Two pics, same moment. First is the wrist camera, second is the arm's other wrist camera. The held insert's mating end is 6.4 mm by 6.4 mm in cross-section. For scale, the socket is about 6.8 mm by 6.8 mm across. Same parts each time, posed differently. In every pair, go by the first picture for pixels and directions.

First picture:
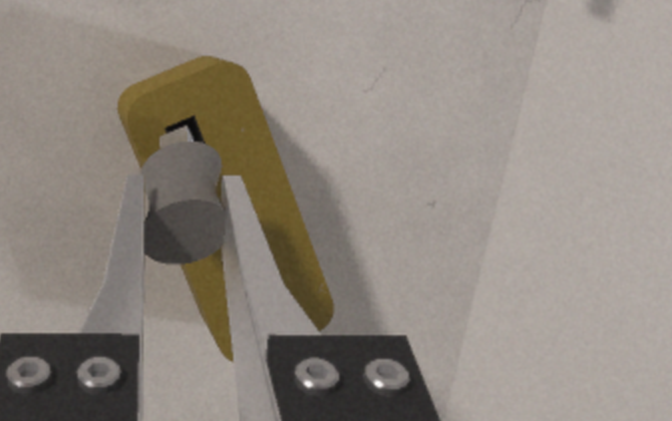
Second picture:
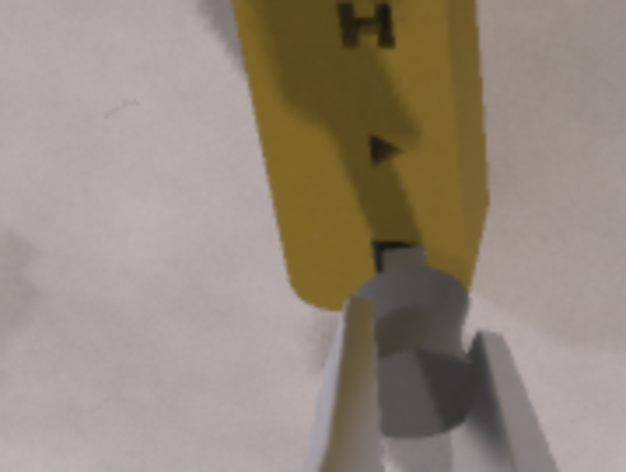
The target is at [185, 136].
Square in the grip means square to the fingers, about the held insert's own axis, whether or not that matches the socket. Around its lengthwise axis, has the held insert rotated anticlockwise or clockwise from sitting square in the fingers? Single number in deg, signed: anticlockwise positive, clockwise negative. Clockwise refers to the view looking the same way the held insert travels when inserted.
25
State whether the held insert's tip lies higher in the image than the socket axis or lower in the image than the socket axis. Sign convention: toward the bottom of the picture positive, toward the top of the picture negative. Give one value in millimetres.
1.0
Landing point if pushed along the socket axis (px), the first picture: [177, 141]
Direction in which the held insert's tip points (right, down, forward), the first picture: [0.00, -0.50, 0.87]

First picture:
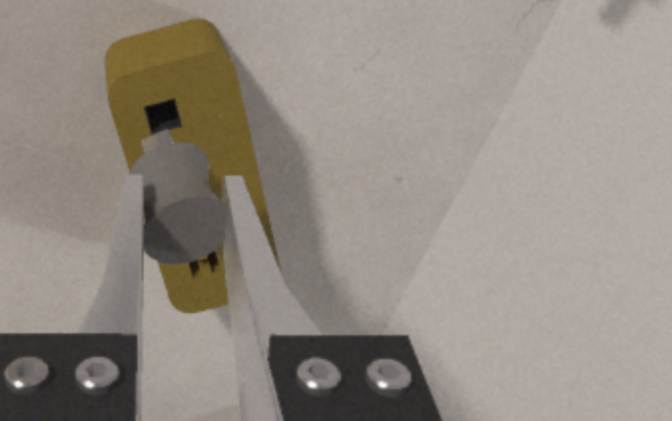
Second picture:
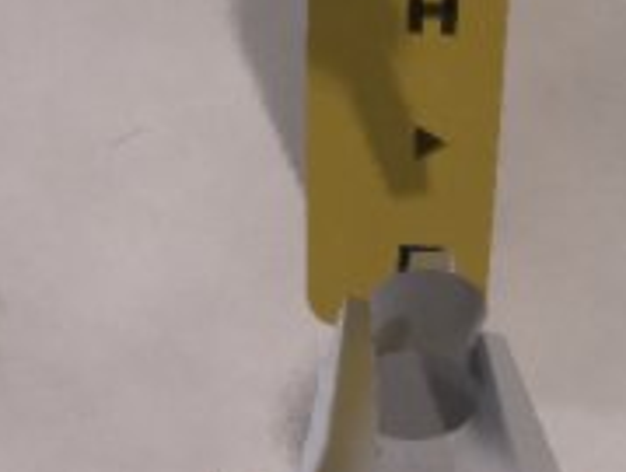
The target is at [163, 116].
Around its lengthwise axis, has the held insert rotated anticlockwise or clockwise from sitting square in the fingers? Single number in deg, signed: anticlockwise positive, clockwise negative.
23
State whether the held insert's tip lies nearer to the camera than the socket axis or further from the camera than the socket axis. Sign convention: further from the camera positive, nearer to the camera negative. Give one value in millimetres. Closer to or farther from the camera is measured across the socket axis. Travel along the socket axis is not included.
3.4
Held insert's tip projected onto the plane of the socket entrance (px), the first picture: [156, 132]
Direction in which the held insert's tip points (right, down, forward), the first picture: [-0.13, -0.47, 0.87]

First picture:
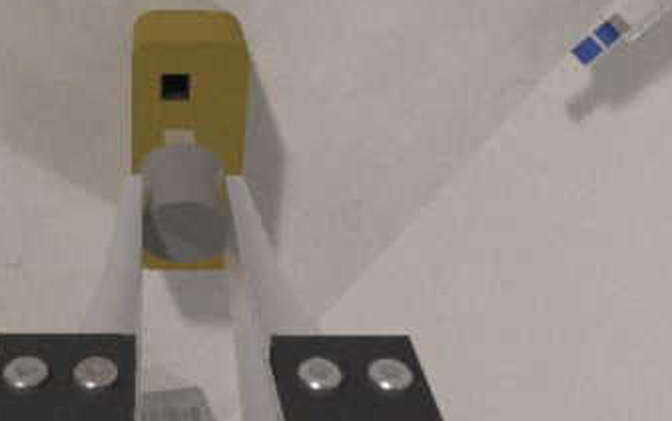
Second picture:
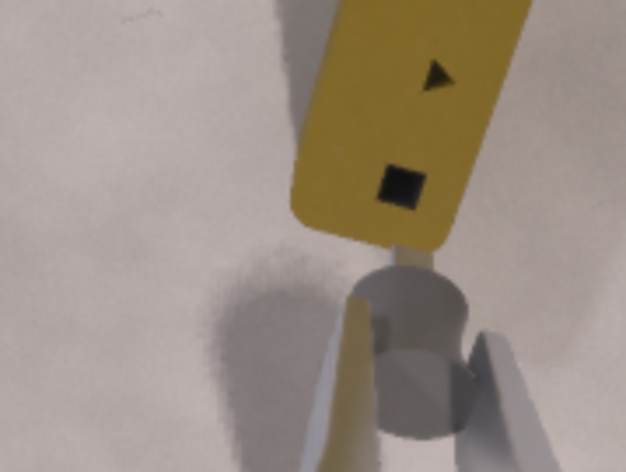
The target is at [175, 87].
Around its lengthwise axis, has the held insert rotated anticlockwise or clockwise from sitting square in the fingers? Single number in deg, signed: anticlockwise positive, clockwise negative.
0
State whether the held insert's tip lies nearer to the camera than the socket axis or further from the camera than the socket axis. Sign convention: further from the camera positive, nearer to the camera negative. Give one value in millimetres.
0.0
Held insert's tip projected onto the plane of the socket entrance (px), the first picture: [175, 87]
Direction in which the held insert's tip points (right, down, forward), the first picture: [0.00, -0.50, 0.87]

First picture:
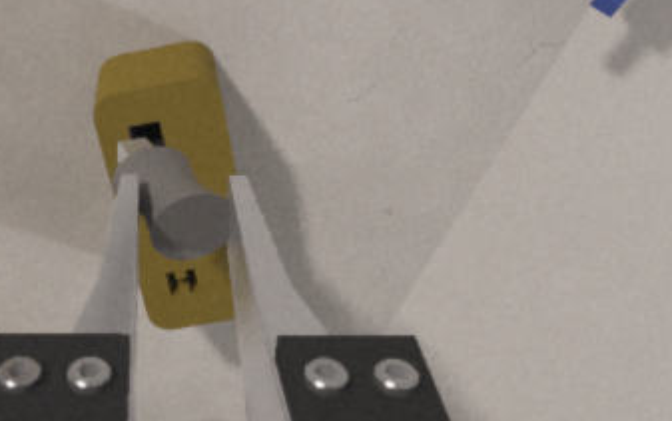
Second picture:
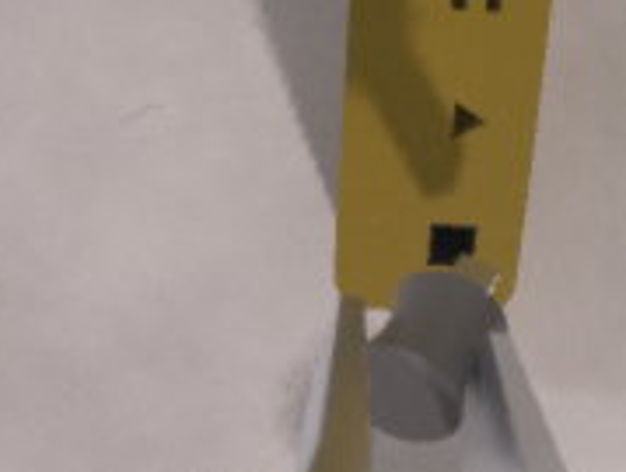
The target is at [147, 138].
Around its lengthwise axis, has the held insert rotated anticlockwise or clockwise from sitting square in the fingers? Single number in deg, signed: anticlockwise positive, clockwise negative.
1
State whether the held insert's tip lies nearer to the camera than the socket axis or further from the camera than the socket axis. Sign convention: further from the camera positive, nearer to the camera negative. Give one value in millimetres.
-0.4
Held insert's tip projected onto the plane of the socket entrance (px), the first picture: [131, 136]
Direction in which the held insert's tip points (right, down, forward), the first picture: [-0.34, -0.41, 0.85]

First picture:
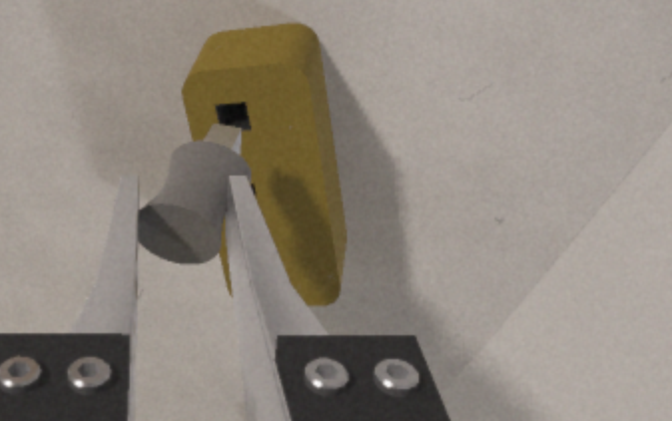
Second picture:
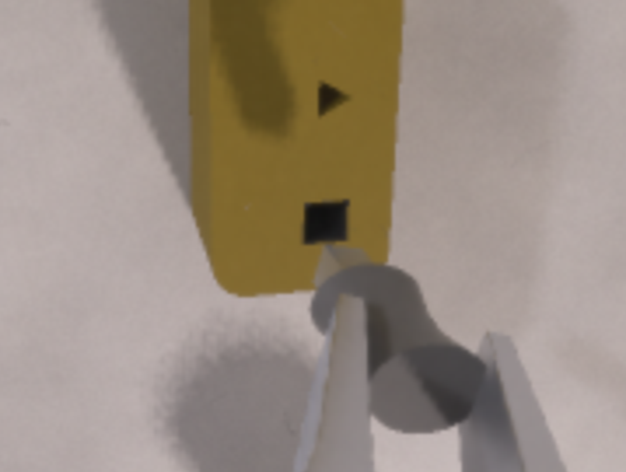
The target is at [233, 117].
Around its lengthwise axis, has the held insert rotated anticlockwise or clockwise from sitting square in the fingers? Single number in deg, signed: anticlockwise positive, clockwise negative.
0
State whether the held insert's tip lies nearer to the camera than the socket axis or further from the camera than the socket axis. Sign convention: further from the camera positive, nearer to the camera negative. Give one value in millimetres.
-1.7
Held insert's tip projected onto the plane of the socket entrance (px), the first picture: [237, 112]
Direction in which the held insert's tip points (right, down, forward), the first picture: [0.34, -0.53, 0.77]

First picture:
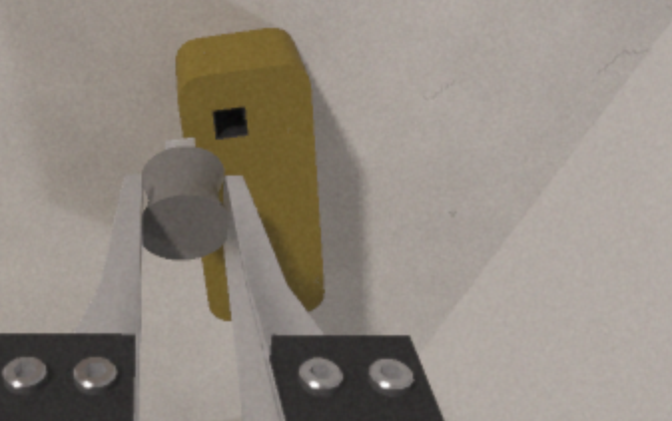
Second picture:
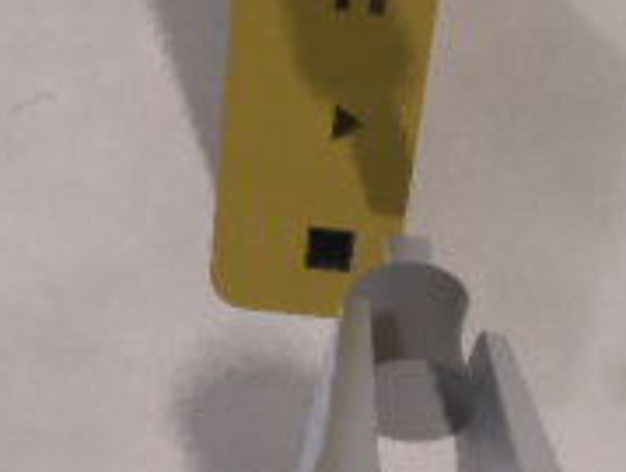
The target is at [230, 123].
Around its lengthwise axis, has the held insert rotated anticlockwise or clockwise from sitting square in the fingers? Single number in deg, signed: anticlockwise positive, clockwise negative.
9
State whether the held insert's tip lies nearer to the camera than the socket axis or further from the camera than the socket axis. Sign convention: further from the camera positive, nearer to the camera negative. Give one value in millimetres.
3.3
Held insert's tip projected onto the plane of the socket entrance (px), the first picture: [181, 142]
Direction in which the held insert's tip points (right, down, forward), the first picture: [0.03, -0.42, 0.91]
